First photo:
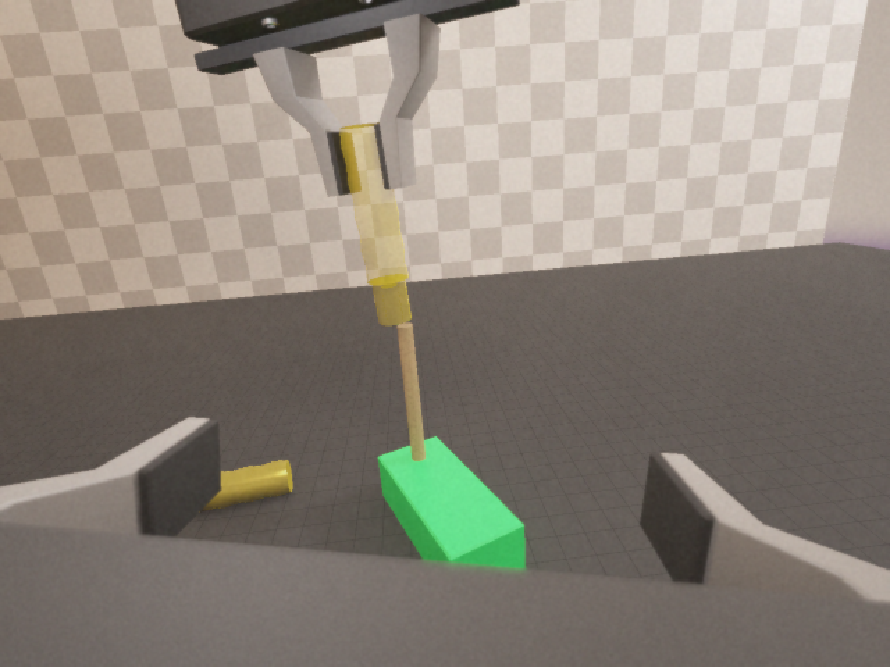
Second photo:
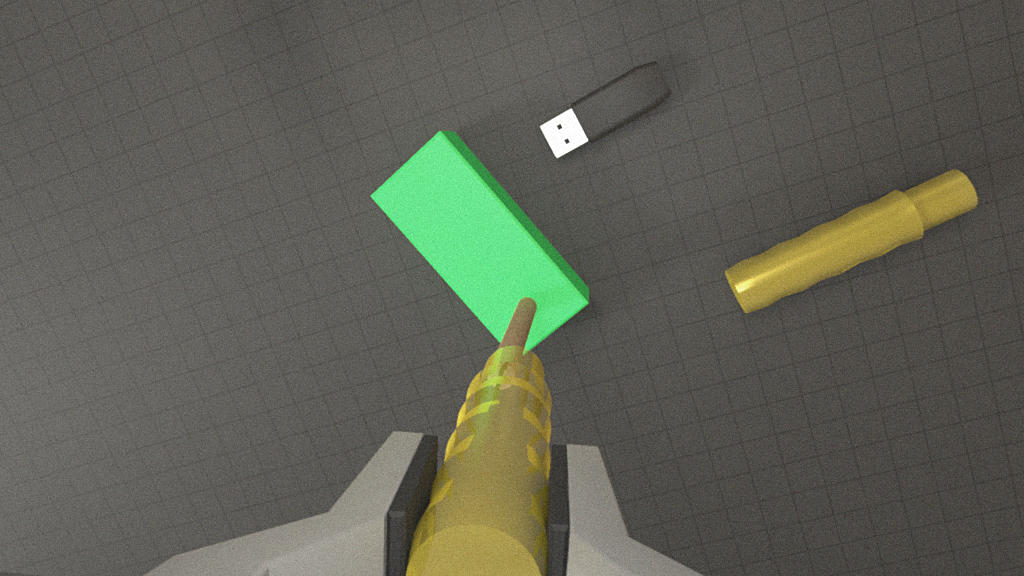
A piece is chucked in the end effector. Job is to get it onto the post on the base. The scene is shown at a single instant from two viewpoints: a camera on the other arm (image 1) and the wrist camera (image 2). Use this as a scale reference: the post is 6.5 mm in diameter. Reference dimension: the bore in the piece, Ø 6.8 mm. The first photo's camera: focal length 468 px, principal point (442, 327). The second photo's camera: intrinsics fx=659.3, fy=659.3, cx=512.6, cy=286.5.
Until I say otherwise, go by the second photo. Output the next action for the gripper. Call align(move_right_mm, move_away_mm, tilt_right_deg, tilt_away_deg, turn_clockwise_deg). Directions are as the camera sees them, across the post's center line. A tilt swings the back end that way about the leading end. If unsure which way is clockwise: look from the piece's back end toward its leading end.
align(-2.7, 2.5, -2, 2, 0)
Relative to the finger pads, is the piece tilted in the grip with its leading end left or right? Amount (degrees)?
0 deg
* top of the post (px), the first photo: (404, 325)
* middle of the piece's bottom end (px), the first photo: (395, 320)
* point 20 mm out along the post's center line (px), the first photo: (399, 278)
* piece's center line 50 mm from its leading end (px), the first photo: (373, 197)
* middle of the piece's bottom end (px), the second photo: (514, 374)
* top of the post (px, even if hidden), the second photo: (501, 376)
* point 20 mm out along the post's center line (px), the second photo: (488, 410)
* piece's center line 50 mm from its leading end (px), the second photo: (493, 481)
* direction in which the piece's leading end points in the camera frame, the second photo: [0.06, -0.19, 0.98]
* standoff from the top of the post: 2.7 mm
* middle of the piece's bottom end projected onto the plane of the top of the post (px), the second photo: (515, 370)
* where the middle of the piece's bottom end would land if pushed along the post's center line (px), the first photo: (396, 326)
